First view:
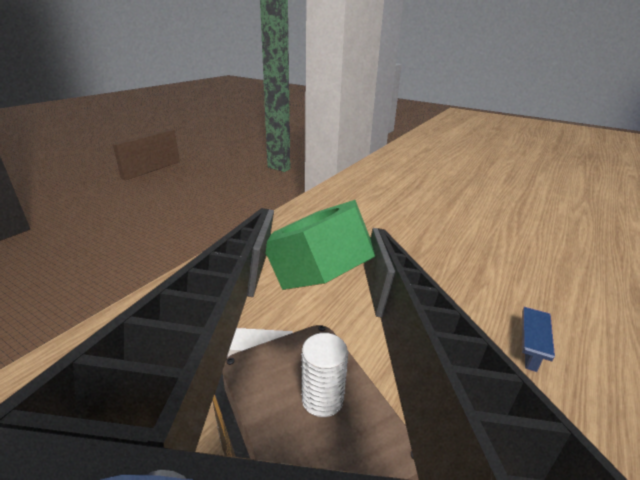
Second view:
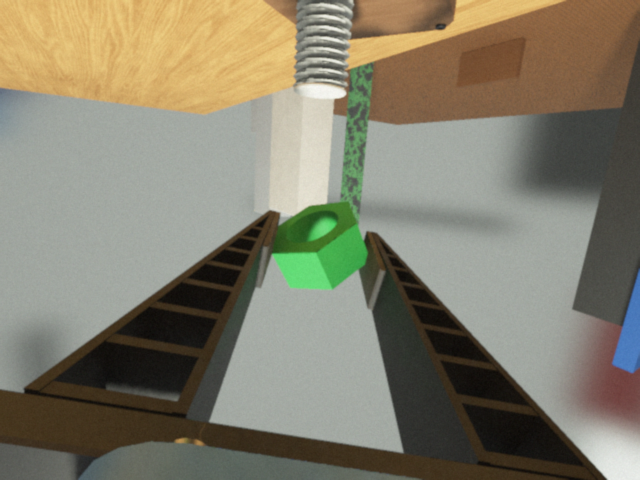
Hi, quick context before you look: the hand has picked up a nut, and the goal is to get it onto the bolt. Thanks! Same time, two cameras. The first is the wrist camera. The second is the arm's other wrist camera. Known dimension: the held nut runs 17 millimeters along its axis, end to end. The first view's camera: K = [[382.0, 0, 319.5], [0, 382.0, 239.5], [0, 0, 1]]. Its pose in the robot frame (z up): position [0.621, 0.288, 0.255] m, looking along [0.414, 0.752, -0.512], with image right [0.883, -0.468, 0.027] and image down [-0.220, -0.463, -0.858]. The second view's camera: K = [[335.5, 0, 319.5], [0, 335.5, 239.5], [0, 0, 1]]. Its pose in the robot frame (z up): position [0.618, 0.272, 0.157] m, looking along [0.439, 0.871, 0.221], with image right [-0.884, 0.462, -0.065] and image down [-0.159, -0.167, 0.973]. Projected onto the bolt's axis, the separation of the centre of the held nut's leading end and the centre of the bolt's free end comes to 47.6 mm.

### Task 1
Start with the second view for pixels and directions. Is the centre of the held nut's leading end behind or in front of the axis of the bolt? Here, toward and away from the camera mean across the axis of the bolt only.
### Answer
in front
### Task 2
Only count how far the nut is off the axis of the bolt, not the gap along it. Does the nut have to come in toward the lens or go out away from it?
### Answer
out
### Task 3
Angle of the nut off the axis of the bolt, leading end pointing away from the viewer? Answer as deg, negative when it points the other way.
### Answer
-20
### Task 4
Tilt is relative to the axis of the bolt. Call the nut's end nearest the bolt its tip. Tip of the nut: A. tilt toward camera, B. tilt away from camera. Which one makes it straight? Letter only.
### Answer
B
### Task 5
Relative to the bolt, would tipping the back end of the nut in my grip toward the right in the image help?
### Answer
No
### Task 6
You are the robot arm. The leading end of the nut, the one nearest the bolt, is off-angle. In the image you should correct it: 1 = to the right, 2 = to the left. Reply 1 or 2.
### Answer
1
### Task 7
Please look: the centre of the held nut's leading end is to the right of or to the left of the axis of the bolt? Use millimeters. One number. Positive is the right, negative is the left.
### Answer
0.1
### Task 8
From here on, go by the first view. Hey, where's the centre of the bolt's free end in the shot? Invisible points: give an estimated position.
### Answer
(325, 348)
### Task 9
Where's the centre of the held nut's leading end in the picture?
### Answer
(329, 265)
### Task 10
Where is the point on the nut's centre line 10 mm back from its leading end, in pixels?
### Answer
(318, 239)
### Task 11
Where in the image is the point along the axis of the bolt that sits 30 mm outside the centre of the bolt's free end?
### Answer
(327, 292)
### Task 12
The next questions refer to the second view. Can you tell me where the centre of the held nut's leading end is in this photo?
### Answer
(311, 225)
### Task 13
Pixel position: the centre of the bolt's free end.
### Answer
(319, 93)
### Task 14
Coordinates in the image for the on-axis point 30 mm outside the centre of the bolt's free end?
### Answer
(314, 177)
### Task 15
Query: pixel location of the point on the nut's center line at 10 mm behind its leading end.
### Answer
(321, 246)
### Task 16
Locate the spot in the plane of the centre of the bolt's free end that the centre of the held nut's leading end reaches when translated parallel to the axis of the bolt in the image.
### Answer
(320, 89)
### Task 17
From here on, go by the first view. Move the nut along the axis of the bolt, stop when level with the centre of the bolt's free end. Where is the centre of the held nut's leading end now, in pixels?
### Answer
(324, 362)
